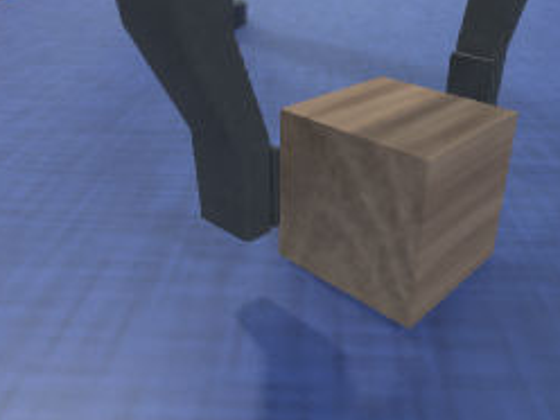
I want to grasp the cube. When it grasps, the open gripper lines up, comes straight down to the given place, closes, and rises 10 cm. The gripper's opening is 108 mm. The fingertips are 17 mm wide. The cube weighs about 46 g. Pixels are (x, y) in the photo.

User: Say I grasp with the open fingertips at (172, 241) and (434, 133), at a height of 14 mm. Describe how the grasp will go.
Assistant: It's held firmly, and lifts cleanly.
